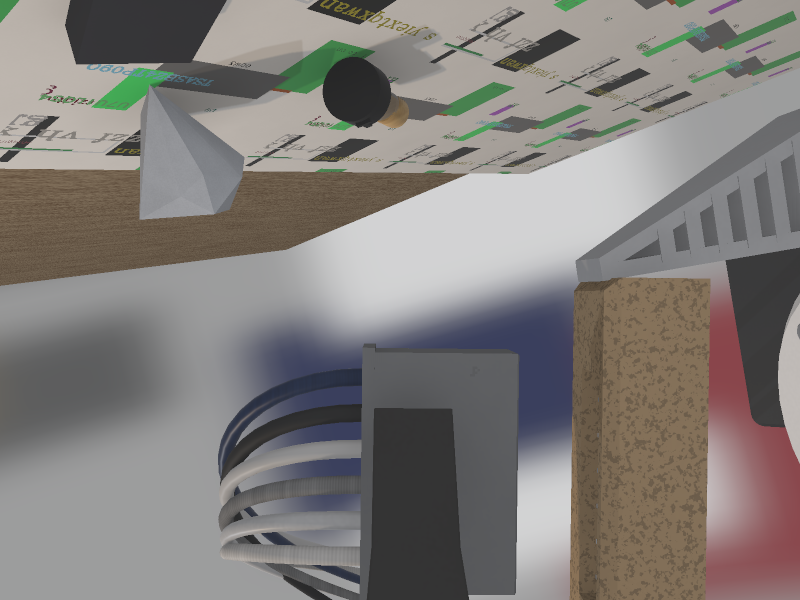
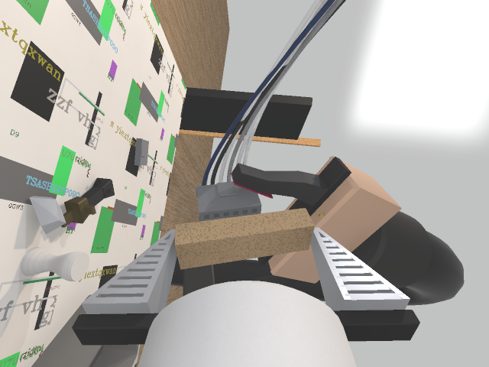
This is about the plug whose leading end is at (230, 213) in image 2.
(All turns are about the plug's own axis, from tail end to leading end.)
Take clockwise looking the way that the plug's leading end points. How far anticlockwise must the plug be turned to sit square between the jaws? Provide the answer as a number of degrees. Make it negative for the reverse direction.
31
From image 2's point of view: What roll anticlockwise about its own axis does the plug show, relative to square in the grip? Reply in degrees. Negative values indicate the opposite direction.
31
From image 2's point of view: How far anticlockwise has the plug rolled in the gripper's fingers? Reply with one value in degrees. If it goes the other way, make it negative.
31
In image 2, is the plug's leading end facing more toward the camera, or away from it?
toward
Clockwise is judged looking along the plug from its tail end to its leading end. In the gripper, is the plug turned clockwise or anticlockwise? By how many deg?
clockwise, 31 degrees
